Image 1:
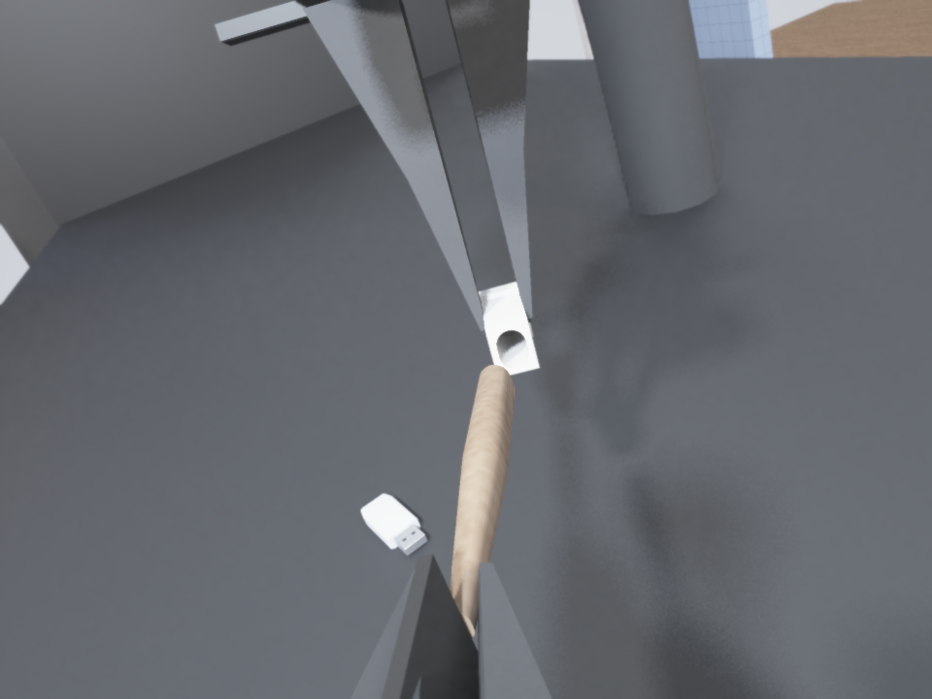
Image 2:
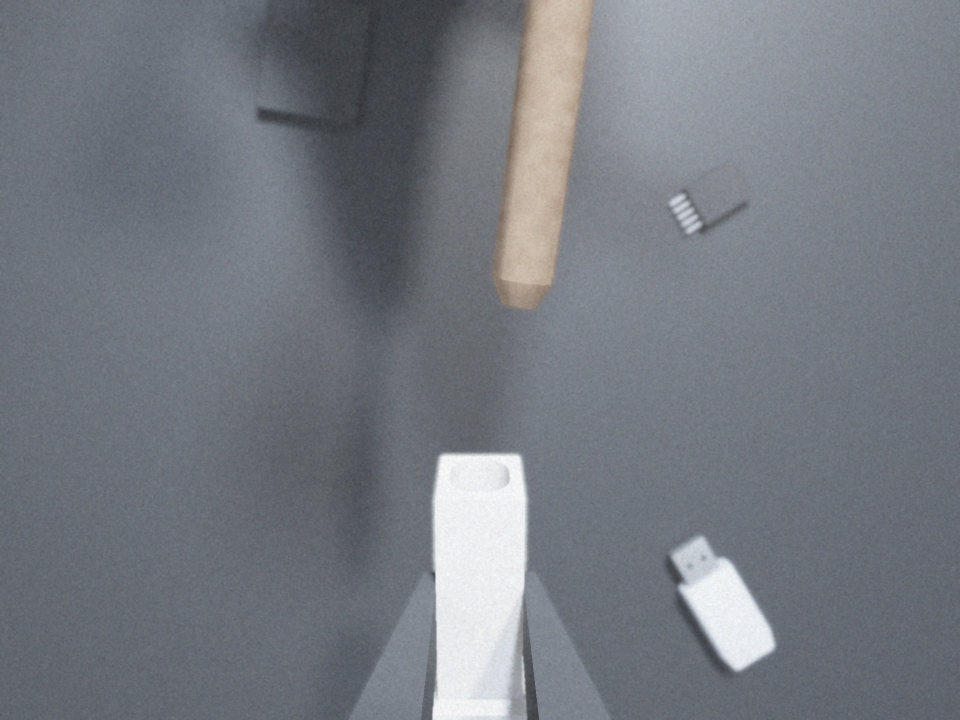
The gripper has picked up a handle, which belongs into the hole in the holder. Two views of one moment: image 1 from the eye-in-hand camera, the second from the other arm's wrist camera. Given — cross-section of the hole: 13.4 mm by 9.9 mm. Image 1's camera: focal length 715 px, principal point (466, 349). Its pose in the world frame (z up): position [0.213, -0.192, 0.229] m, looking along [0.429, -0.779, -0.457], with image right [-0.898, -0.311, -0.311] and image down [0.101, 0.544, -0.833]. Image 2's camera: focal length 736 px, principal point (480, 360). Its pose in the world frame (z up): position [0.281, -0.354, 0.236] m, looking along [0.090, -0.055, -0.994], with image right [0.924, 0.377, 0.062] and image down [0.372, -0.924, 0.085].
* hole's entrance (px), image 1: (512, 349)
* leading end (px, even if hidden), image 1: (498, 378)
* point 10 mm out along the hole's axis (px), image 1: (514, 359)
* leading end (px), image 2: (518, 304)
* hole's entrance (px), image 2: (479, 475)
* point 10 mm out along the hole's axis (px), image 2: (479, 417)
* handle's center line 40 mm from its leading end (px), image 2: (556, 21)
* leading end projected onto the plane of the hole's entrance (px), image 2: (515, 480)
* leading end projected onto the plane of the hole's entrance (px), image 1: (493, 347)
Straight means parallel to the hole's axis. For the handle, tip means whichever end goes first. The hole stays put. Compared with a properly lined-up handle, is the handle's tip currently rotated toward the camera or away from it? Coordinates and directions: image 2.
The tip is rotated 2° toward the camera.
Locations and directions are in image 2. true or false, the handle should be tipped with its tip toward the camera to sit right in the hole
false
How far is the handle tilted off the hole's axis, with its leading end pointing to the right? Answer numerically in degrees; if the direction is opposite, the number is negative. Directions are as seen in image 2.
-7
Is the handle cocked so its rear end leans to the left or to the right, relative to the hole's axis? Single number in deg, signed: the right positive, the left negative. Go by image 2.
7
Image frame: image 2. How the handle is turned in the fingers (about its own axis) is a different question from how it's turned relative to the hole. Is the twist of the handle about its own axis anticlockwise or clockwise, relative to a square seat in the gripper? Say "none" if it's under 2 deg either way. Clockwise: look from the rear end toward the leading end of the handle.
anticlockwise
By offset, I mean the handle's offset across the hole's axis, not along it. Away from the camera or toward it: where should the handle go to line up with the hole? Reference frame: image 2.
Away from it
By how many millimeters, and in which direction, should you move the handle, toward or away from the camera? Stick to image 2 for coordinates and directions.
2 mm away from the camera
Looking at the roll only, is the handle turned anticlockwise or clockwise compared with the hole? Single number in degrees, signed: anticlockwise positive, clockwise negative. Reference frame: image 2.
6
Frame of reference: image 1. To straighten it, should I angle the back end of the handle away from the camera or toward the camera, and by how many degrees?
Toward the camera, 2 degrees
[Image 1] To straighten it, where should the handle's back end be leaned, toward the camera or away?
It should be leaned toward the camera.
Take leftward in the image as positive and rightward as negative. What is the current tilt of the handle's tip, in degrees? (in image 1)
-7°
